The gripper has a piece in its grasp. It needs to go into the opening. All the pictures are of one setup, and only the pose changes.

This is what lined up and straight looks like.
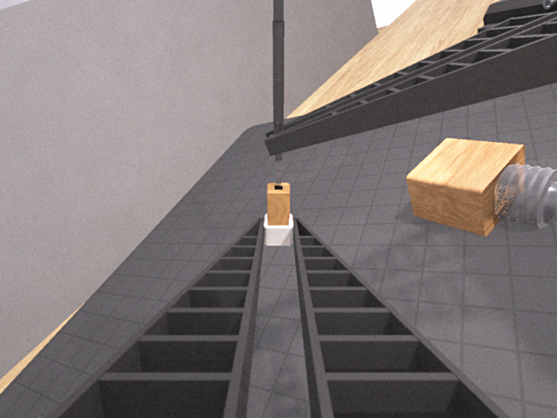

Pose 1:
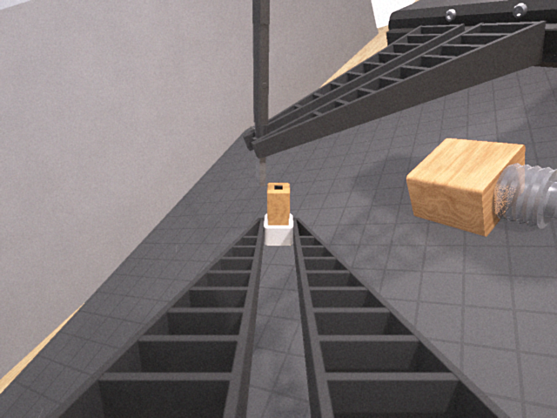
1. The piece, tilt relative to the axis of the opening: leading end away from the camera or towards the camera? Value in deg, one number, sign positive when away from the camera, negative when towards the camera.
0

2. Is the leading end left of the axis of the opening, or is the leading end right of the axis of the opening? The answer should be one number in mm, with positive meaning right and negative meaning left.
-7.3

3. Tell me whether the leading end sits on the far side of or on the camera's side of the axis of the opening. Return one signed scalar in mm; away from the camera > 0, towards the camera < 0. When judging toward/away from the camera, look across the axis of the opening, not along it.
0.6
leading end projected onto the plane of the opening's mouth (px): (260, 187)

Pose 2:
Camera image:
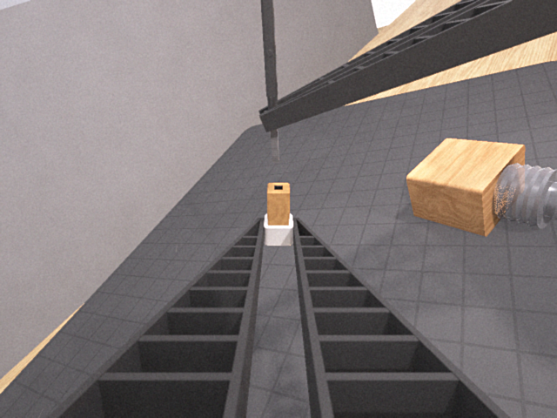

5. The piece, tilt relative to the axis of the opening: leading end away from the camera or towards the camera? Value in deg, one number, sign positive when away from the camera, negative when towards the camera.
0

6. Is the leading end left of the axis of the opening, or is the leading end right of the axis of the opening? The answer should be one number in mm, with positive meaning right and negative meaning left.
-1.1

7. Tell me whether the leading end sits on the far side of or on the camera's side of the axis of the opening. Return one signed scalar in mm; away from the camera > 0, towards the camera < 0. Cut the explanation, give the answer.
-2.3
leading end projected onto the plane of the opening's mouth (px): (275, 189)

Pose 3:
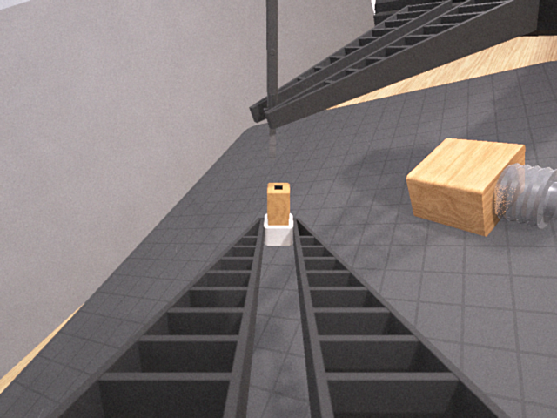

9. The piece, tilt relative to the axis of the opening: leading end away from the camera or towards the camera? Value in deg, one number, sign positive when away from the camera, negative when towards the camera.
0

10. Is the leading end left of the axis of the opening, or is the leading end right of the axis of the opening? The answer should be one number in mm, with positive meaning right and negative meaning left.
-2.3

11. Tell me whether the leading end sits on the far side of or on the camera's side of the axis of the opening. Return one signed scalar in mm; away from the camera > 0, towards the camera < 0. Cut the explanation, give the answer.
1.2
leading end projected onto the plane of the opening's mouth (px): (272, 186)

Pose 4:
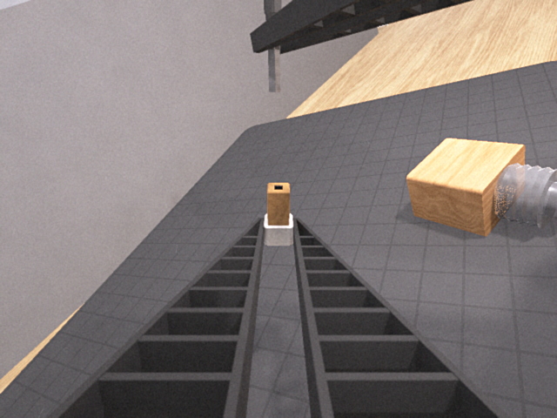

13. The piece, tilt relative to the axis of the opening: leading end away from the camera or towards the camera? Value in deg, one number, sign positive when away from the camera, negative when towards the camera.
-5

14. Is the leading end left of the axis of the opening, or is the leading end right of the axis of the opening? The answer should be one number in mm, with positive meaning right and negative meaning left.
-1.3

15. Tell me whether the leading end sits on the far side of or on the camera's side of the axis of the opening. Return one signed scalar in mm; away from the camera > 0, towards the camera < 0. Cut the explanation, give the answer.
-1.5
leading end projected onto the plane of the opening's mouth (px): (275, 188)

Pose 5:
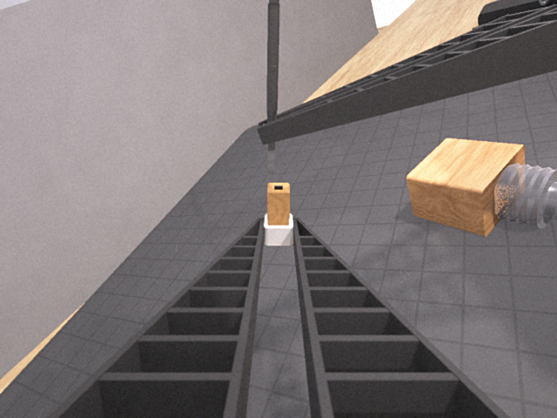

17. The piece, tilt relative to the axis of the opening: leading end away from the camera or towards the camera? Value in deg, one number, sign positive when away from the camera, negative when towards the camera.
-2

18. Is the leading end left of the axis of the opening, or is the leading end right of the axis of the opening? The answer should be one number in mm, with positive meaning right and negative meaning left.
-3.0

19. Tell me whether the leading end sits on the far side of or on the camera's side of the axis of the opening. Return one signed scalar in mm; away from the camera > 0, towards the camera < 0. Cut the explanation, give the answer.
-3.3
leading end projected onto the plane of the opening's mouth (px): (271, 190)
